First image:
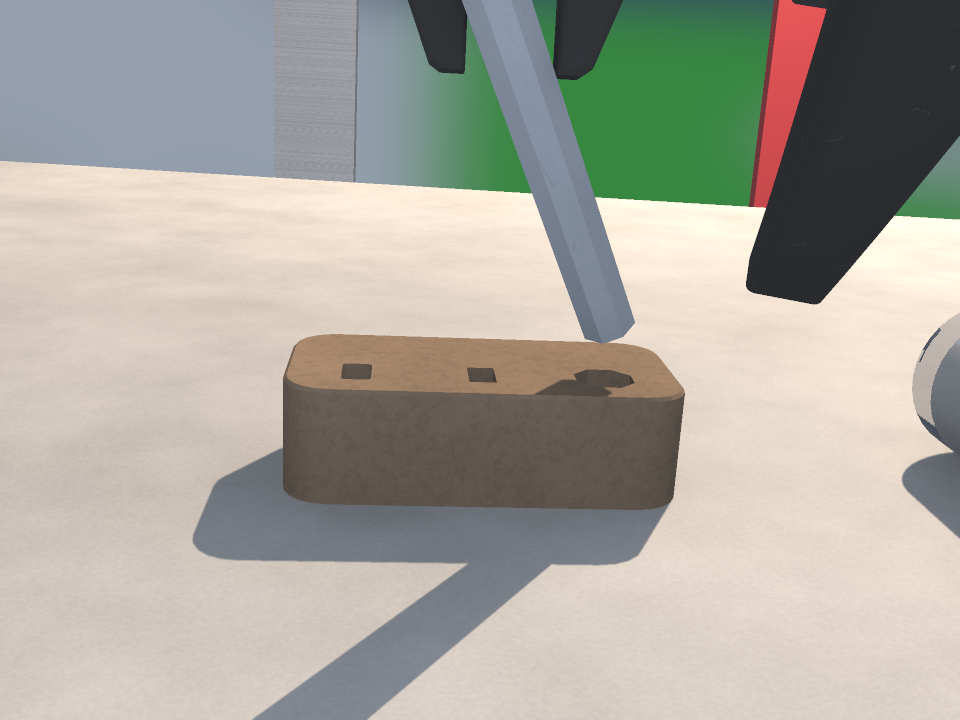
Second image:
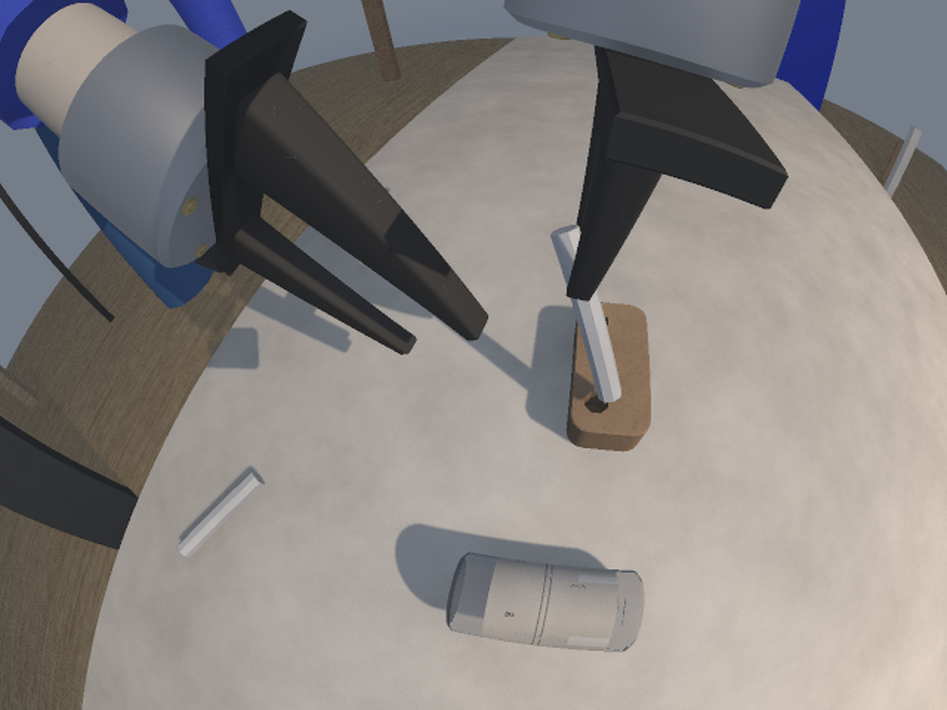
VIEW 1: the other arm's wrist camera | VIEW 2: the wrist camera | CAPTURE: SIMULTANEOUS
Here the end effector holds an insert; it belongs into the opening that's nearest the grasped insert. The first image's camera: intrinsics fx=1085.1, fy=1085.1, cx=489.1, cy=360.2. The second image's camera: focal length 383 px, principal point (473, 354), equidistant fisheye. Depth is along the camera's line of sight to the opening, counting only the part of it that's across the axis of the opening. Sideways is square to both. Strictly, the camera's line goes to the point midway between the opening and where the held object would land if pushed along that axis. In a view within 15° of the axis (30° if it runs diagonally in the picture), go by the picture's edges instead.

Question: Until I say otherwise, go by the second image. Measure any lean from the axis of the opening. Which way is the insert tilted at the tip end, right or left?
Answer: Right
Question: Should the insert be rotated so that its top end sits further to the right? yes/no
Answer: yes
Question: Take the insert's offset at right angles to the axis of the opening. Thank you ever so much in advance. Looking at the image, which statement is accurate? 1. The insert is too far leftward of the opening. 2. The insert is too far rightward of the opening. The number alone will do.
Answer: 2
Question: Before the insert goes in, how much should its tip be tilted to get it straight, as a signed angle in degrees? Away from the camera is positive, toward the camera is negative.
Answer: +18°
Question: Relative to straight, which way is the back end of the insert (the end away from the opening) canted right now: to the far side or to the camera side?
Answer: Far side
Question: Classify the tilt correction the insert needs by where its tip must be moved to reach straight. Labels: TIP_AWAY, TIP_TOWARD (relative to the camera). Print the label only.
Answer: TIP_AWAY
